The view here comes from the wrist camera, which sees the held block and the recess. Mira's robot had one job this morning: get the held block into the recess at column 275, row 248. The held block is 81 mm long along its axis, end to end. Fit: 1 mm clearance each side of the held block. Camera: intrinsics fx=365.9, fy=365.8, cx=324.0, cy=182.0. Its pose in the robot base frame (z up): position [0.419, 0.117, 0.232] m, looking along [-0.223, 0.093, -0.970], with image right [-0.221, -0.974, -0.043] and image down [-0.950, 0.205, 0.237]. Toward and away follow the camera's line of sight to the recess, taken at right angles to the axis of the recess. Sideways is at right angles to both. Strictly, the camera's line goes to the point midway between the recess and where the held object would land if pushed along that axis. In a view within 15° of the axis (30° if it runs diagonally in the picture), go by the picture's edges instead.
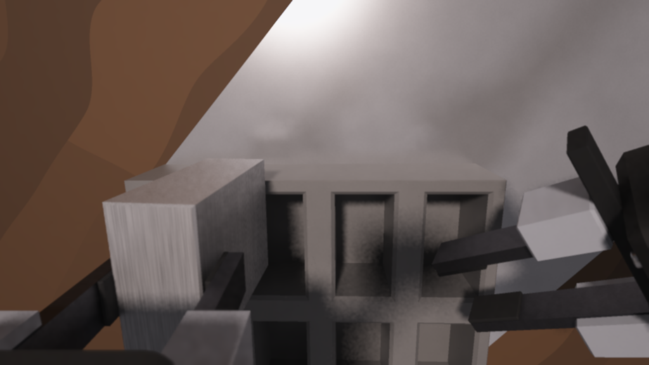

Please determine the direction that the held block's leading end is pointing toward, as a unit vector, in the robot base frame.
[-0.02, -0.05, -1.00]
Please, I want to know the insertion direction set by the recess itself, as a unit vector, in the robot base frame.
[0.00, 0.00, -1.00]
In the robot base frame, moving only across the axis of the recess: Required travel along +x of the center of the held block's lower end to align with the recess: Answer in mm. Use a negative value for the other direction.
-24.6
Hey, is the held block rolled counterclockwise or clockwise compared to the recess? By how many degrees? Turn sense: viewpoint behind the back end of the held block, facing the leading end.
Clockwise, 1°
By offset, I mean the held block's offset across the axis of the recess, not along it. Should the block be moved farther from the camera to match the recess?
Yes
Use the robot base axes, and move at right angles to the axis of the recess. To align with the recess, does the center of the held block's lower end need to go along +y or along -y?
-y
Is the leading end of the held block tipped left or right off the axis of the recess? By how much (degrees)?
Right, 3°
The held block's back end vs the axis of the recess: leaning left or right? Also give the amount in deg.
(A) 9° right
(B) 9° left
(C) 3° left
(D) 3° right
C
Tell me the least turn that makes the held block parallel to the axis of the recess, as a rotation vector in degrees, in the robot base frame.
[3, -1, 0]
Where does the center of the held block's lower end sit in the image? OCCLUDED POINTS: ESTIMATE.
(239, 212)
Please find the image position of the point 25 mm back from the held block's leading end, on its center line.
(221, 229)
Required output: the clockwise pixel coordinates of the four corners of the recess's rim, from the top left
(243, 195), (302, 195), (305, 297), (250, 296)
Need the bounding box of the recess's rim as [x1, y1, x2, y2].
[243, 195, 305, 297]
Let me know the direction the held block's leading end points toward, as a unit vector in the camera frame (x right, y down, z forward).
[0.10, -0.23, 0.97]
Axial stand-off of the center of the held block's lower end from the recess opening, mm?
2.2 mm
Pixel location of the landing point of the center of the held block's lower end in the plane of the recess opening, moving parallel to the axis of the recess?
(240, 211)
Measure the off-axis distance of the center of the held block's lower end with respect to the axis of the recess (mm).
27.9 mm
